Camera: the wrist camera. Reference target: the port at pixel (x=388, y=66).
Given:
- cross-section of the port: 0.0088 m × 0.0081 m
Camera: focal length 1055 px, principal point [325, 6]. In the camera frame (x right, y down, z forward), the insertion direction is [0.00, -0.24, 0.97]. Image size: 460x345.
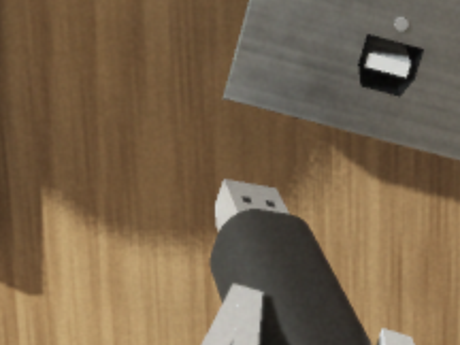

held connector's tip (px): [242, 205]
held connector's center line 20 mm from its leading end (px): [275, 282]
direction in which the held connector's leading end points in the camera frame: [-0.28, -0.31, 0.91]
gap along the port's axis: 10 mm
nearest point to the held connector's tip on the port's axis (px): [392, 87]
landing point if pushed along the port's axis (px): [246, 178]

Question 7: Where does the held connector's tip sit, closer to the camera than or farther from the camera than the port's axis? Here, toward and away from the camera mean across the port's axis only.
farther

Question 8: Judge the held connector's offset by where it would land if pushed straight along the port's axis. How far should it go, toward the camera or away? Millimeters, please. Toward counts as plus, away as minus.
+18 mm

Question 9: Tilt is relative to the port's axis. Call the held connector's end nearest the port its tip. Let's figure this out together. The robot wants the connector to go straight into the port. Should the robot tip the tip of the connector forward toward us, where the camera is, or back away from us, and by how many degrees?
Back away from us, 5 degrees.

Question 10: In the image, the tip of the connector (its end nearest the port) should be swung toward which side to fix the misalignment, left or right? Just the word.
right

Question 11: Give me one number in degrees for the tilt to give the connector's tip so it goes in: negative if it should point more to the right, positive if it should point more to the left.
-16°

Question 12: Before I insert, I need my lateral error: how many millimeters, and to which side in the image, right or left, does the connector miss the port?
21 mm, left

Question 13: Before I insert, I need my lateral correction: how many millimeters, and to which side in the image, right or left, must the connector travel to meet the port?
21 mm, right
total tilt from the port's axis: 17°
